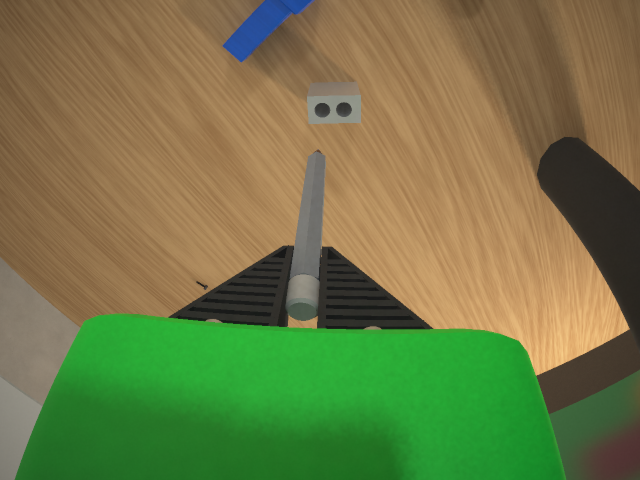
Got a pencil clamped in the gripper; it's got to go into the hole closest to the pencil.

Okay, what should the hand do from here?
Move the pencil 0.8 mm to the far side. Then slide it straight in.
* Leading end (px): x=318, y=150
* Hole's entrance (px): x=322, y=110
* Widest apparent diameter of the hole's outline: 16 px
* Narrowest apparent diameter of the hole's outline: 15 px
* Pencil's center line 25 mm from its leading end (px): x=316, y=169
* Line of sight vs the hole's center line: 17.2 degrees
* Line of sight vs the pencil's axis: 23.9 degrees
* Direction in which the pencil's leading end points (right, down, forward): [0.04, -0.63, 0.78]

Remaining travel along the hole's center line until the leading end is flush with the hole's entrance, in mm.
Hard to tell from this far: roughly 66 to 94 mm. A closer look would settle it.
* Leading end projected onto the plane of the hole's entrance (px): x=322, y=109
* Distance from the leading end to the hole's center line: 0.8 mm
